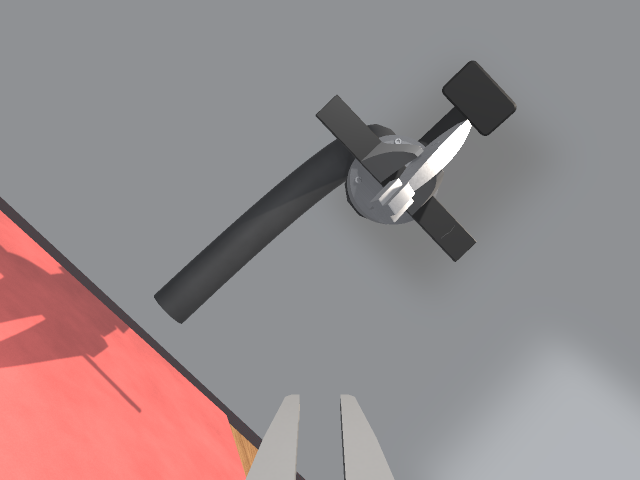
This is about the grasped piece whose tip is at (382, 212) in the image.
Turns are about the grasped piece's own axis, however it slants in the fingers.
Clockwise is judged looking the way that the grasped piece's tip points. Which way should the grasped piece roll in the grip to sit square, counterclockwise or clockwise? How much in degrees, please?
15° clockwise
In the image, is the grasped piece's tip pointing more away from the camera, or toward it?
Toward
